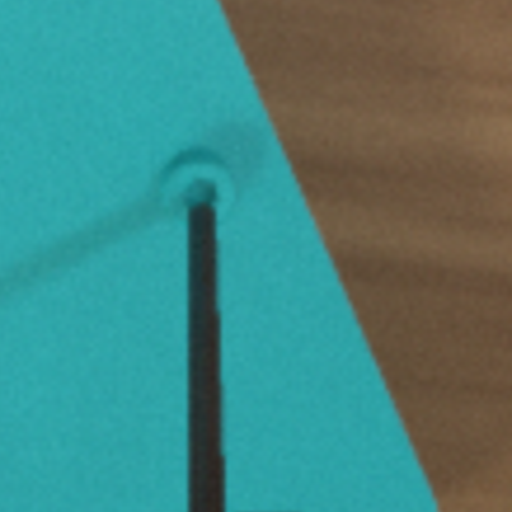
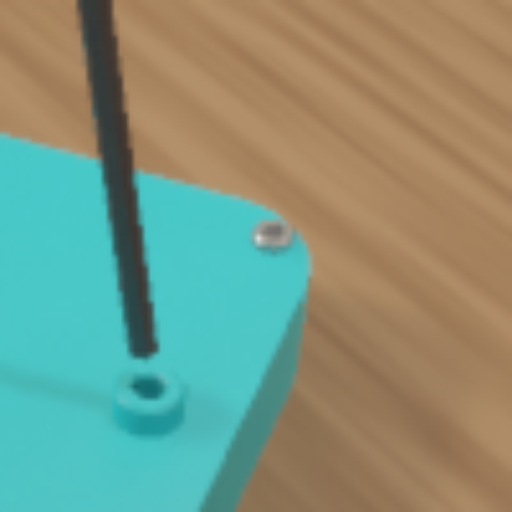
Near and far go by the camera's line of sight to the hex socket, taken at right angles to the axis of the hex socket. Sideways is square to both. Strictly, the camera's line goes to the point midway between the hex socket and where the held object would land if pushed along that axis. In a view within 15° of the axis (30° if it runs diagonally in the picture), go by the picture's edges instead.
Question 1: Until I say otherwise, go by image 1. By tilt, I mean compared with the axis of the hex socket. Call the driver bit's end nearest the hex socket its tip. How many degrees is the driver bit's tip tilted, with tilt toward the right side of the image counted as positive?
9.0°
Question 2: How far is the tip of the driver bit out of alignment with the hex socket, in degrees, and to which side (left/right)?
9.0 degrees, right
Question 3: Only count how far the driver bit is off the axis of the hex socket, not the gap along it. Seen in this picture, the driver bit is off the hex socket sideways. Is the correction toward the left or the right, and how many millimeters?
Toward the right, 0.8 mm
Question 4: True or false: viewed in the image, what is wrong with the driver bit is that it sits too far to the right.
False
